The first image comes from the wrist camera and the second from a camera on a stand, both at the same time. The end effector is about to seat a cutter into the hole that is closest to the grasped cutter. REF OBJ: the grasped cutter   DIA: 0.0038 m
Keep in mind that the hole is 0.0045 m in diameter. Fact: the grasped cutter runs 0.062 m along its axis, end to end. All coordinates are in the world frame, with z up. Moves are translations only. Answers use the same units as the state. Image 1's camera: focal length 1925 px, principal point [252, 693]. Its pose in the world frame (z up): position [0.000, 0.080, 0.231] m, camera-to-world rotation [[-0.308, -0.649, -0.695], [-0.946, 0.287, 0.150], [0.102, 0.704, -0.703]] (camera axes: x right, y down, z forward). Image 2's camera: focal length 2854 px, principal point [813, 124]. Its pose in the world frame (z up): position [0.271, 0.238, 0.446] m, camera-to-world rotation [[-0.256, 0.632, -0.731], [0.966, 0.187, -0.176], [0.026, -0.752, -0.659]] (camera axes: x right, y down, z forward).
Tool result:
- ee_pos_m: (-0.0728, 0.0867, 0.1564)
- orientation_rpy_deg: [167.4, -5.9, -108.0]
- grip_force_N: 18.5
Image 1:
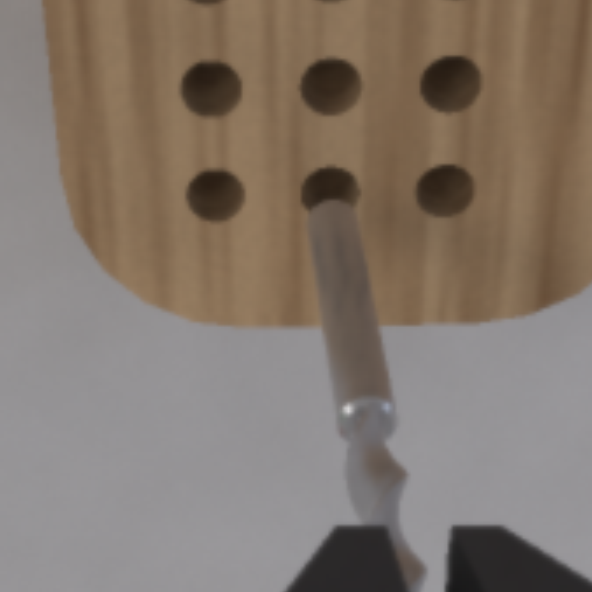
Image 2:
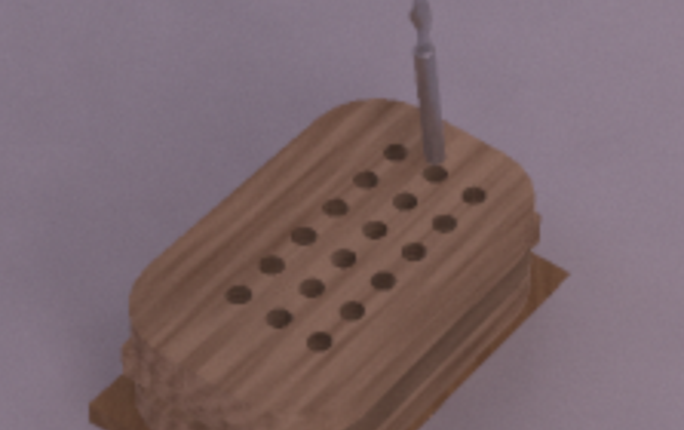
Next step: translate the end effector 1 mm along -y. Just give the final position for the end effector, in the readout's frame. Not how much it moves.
(-0.0728, 0.0857, 0.1564)
